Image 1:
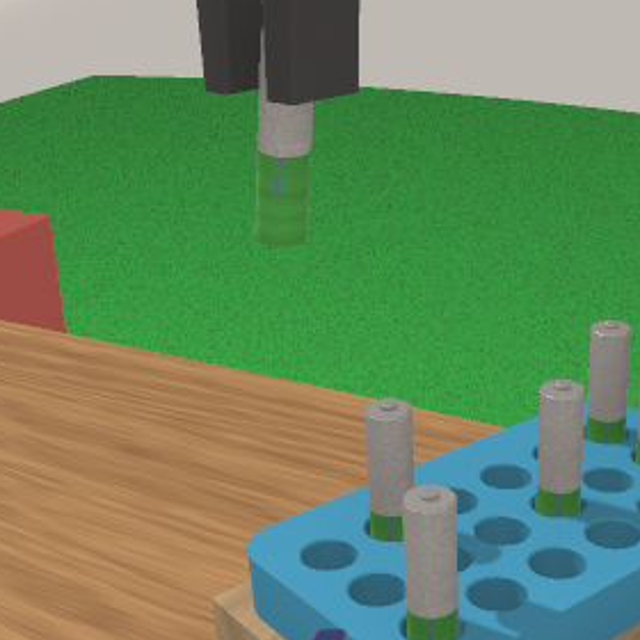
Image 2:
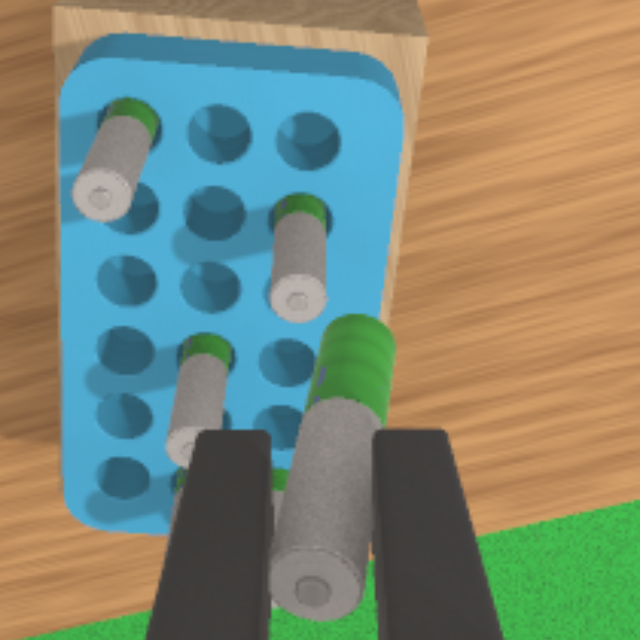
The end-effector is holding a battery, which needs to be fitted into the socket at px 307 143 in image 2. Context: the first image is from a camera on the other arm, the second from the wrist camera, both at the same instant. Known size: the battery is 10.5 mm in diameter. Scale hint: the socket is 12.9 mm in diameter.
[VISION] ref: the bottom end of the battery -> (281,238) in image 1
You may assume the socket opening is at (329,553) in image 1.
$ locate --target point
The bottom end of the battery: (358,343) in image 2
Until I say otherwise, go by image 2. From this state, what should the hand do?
Tilt the battery's tail end 8 degrees right, pivoting on its tip. Shift the battery 7.6 mm left and 0.9 mm away from the camera. Then push it straight in.
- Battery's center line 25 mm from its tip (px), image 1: (285,121)
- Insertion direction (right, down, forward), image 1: [0.01, 0.86, 0.50]
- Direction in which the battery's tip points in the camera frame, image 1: [-0.10, 0.81, 0.58]
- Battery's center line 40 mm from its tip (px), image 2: (319,557)
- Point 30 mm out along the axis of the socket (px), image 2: (306,211)
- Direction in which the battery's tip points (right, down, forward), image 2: [0.15, -0.41, 0.90]
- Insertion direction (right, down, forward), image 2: [0.01, -0.41, 0.91]
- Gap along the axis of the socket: 72.1 mm
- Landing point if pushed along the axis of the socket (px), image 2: (345,138)
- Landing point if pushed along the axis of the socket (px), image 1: (304,543)

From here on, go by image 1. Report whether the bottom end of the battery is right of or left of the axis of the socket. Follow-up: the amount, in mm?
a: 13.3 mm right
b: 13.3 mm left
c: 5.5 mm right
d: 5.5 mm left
d

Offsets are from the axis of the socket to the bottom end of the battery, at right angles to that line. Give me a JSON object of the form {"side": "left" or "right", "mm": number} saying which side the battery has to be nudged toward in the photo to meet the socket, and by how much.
{"side": "right", "mm": 5.5}
